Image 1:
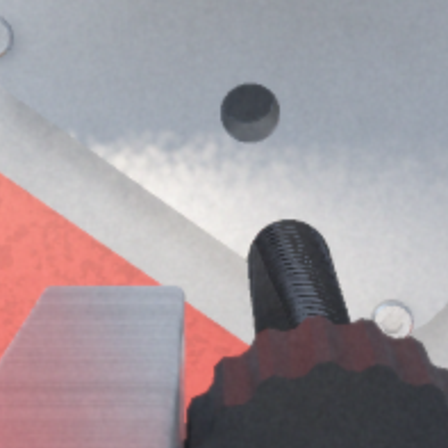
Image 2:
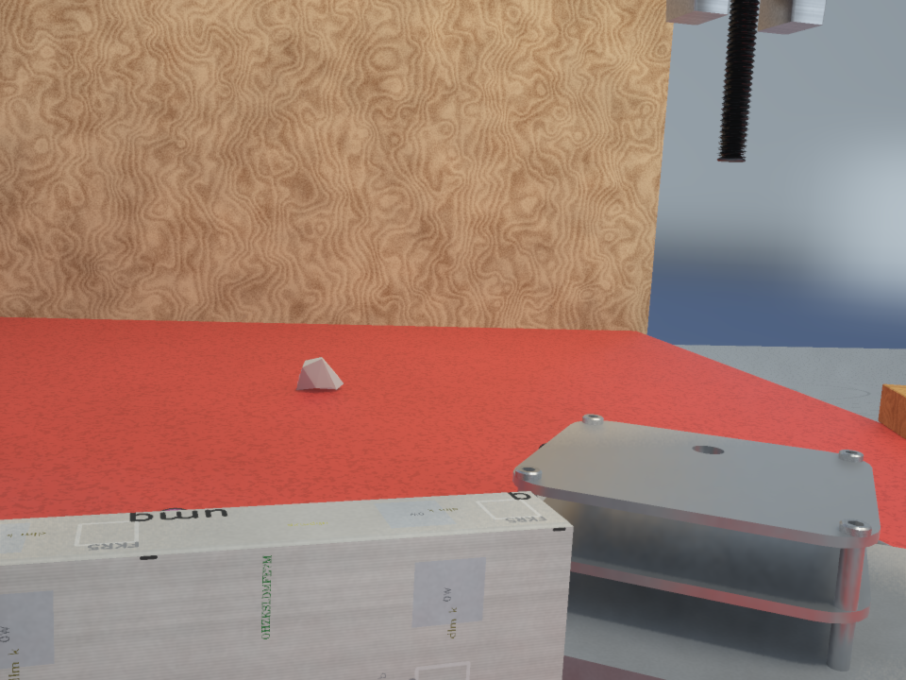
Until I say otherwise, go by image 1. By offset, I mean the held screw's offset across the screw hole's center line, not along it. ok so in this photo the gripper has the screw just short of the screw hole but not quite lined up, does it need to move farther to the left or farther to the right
farther to the left
